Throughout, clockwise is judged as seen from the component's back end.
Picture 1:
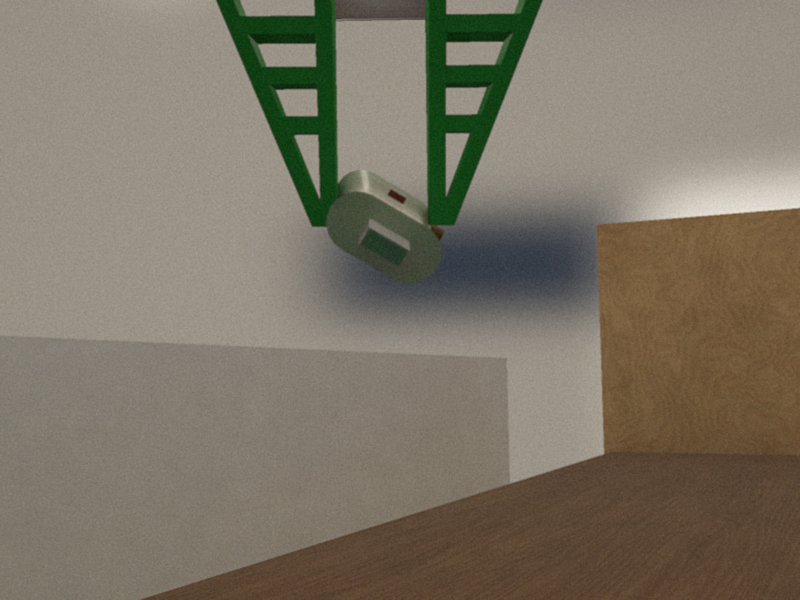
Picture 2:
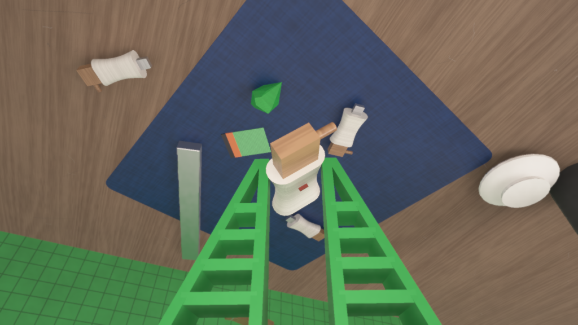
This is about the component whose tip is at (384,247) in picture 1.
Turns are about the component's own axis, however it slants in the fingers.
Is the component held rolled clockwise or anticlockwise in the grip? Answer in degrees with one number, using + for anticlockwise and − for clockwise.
31.2
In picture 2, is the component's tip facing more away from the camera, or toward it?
away
